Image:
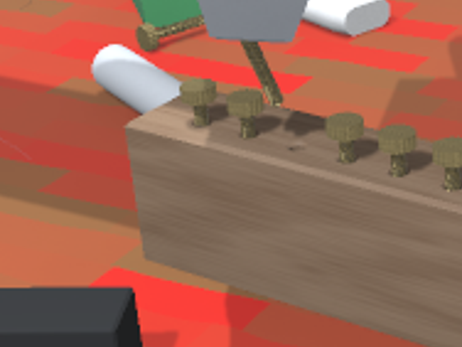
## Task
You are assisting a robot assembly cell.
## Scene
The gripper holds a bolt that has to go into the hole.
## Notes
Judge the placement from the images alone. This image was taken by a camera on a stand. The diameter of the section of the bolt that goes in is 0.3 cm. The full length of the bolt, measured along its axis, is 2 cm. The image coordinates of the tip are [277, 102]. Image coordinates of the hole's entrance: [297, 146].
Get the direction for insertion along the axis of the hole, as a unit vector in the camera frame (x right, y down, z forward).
[0.04, 0.87, 0.50]

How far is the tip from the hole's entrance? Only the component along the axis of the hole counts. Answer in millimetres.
9.3 mm

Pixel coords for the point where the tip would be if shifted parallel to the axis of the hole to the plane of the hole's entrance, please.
[281, 147]

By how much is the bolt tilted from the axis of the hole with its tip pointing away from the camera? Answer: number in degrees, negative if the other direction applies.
6

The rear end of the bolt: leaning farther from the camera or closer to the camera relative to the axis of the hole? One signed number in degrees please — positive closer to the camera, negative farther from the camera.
6
